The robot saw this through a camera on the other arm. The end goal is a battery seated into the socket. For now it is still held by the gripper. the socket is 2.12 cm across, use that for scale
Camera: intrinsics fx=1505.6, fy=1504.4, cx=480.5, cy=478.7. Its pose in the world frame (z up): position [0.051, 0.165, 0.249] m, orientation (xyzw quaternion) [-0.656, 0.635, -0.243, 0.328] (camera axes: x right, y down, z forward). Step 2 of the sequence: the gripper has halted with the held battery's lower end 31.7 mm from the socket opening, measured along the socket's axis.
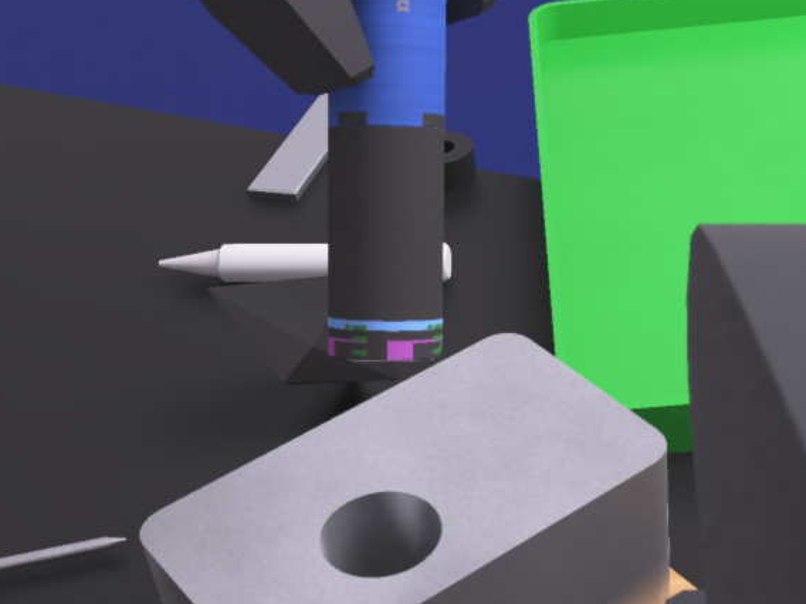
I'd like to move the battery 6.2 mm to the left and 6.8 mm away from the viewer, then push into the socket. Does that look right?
Not yet. That move goes the wrong way. Tilt the battery's rear end 11 degrees to the left and 31 degrees toward the viewer, pivoting on its tip. Move the battery 6.2 mm to the left and 6.8 mm toward the viewer. Then slide it straight in.
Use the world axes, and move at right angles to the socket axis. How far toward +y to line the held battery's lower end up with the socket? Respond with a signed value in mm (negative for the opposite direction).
4.3
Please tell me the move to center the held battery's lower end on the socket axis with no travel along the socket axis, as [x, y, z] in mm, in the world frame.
[-8.1, 4.3, 0.0]
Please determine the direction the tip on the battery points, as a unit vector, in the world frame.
[-0.54, 0.06, -0.84]
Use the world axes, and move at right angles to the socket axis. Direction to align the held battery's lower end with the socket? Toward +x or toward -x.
-x
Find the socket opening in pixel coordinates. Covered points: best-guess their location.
(380, 533)
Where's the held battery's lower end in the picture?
(385, 356)
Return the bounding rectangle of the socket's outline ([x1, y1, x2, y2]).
[319, 491, 442, 577]
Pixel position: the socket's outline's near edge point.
(388, 576)
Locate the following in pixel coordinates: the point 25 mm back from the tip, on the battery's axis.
(386, 198)
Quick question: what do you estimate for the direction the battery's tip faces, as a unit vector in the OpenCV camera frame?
[-0.01, 0.98, 0.18]
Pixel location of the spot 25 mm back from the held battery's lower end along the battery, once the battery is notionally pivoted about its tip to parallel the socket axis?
(361, 224)
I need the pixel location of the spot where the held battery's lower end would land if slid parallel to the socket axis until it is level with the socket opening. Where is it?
(410, 500)
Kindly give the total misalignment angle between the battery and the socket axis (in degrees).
33
